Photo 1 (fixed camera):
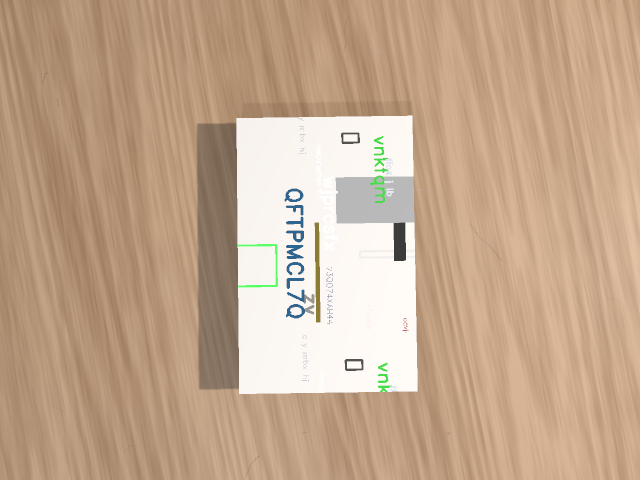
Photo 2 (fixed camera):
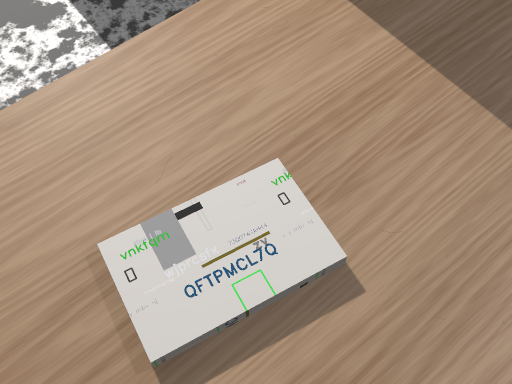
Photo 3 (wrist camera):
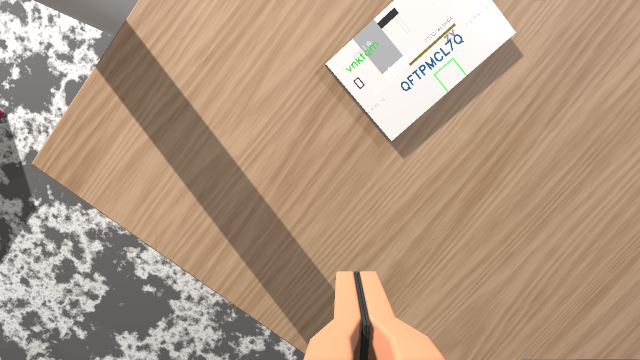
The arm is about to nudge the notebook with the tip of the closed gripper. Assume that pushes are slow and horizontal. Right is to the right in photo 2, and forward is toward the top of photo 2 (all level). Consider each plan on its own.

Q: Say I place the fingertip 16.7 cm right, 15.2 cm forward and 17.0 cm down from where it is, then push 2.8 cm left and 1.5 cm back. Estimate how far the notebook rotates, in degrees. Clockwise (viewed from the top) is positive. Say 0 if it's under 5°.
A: 0

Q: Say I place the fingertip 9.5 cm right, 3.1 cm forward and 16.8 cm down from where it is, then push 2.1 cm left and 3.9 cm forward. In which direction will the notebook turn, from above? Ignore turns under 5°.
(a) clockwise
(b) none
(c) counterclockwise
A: a

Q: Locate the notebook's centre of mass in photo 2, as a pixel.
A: (221, 253)

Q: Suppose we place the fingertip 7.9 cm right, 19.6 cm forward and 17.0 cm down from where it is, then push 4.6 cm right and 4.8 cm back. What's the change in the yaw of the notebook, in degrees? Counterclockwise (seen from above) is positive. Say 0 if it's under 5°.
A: -21

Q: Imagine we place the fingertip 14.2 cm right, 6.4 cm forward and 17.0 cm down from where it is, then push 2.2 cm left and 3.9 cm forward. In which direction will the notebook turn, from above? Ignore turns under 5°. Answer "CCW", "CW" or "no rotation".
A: CCW

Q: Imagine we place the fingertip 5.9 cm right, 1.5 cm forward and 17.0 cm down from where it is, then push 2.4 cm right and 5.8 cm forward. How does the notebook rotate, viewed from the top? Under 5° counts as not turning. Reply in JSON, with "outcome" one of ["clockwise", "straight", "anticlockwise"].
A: {"outcome": "clockwise"}
